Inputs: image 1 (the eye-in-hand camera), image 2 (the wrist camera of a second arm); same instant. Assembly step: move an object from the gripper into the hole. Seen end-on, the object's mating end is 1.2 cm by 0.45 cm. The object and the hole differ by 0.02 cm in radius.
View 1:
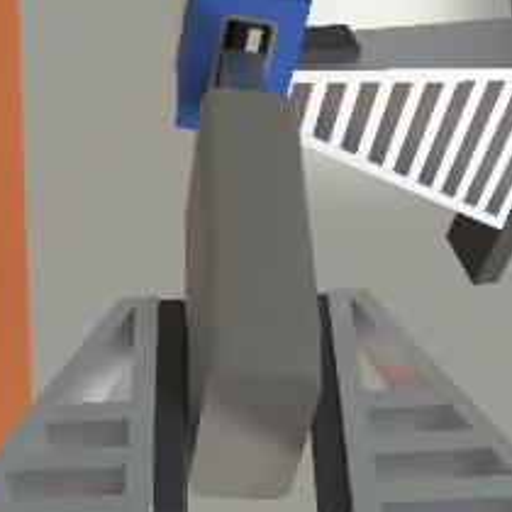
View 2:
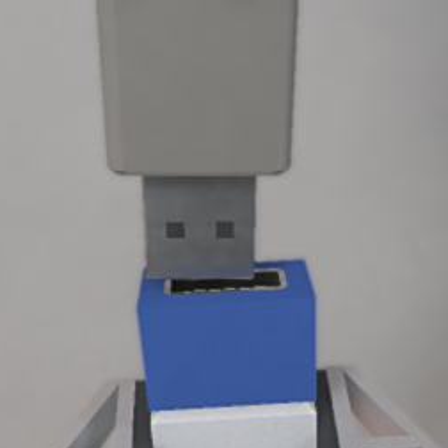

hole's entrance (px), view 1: x=240, y=68
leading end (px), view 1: x=236, y=95
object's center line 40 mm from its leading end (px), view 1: x=248, y=357
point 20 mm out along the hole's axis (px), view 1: x=244, y=192
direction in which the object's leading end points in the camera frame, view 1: [-0.07, -0.75, 0.66]
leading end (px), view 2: x=199, y=273
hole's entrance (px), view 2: x=225, y=281
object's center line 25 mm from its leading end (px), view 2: x=197, y=28
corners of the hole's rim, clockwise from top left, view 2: x=171, y=277, x=277, y=270, x=281, y=287, x=169, y=293
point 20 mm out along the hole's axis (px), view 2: x=213, y=95
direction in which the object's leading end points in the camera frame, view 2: [-0.02, 0.85, 0.52]
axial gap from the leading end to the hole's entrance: 1.2 mm
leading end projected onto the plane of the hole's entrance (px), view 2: x=200, y=283
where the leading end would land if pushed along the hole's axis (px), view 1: x=236, y=88
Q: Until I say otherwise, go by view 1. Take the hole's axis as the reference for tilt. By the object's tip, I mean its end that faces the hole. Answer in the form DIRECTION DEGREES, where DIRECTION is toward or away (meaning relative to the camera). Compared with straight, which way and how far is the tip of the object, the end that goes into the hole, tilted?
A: away 4
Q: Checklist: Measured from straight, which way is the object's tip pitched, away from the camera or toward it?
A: The tip is pitched 4° away from the camera.
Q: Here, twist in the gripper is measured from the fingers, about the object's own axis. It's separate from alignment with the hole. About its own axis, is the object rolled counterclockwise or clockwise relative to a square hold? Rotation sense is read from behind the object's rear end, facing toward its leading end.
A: clockwise
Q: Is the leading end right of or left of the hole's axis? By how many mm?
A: left, 0.6 mm
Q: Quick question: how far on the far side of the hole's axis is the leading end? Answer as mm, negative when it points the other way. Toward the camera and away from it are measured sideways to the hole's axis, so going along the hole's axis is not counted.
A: 2.7
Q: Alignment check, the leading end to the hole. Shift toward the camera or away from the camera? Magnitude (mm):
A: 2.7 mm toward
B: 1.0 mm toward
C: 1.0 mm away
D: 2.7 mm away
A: A
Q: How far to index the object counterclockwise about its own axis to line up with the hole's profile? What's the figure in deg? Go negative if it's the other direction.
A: -2
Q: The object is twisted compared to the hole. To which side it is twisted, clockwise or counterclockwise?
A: Counterclockwise
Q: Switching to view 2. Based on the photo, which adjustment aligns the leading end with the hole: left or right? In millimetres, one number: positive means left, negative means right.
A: -2.8
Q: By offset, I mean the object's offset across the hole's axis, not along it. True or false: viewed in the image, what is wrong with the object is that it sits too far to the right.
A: False
